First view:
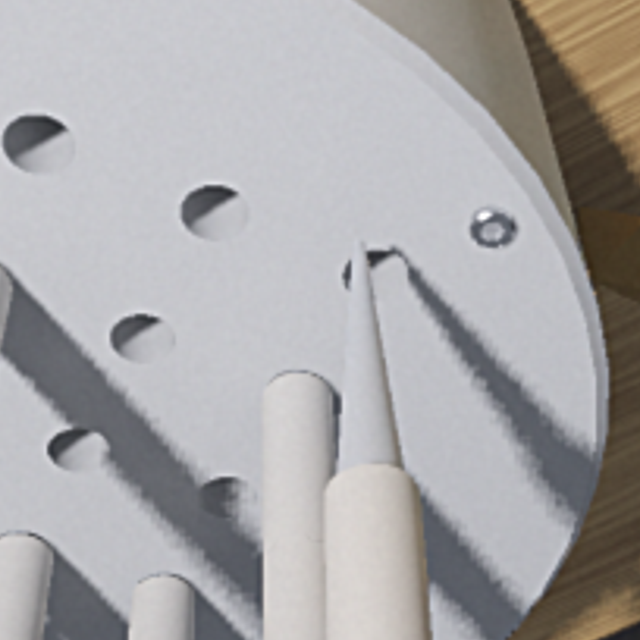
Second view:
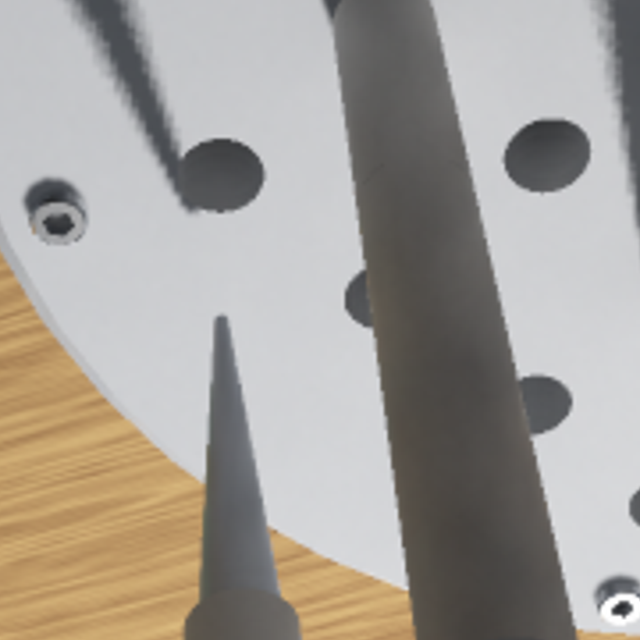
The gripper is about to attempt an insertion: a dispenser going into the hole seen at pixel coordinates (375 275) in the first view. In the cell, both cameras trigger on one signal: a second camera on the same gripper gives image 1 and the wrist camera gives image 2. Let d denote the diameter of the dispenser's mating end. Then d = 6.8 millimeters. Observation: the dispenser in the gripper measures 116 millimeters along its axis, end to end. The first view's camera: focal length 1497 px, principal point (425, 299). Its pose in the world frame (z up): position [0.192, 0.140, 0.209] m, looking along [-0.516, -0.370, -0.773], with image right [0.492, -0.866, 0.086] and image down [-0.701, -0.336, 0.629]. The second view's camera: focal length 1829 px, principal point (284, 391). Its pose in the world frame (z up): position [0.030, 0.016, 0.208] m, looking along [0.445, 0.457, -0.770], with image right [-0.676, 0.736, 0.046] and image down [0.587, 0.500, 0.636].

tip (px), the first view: (359, 244)
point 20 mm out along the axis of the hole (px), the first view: (386, 386)
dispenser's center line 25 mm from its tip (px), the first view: (367, 395)
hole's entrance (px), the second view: (220, 176)
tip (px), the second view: (221, 320)
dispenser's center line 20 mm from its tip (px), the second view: (230, 464)
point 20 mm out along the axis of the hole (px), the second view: (225, 306)
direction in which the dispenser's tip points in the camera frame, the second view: [-0.07, -0.63, 0.77]
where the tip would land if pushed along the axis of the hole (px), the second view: (219, 272)
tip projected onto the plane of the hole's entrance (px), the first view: (355, 205)
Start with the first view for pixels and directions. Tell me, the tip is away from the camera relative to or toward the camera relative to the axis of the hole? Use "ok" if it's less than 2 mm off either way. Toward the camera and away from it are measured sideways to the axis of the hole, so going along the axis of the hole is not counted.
toward
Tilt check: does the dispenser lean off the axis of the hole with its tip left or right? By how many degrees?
right, 1.1°
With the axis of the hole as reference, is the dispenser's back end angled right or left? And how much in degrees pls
left, 1.1°
